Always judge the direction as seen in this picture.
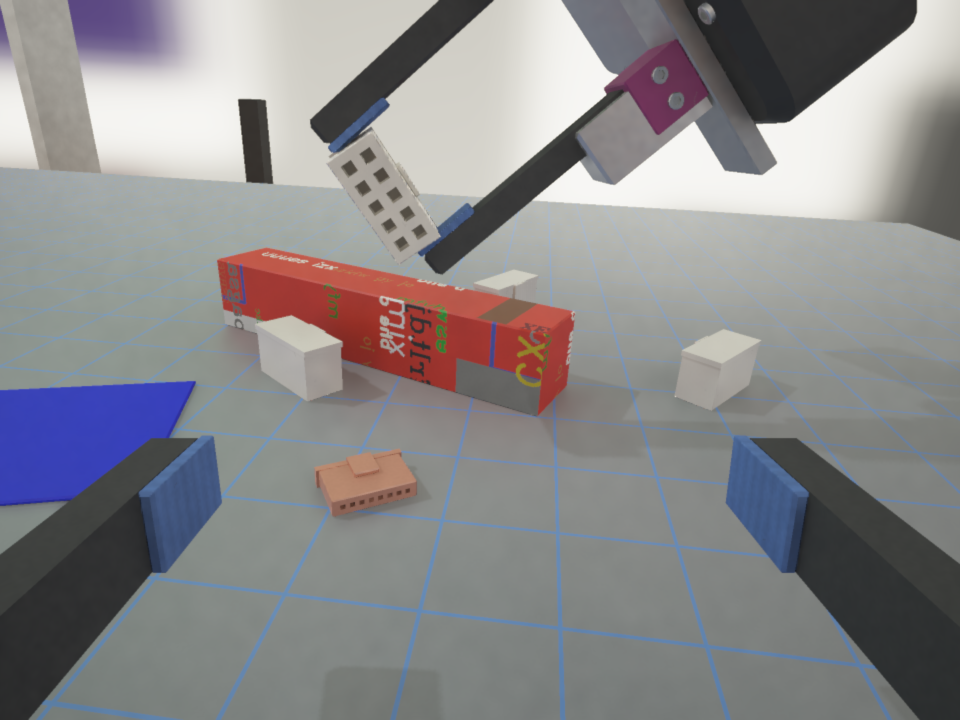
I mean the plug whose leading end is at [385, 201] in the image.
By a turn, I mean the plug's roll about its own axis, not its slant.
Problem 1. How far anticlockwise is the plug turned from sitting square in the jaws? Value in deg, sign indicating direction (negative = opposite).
-7
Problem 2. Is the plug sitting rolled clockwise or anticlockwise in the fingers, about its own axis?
Clockwise
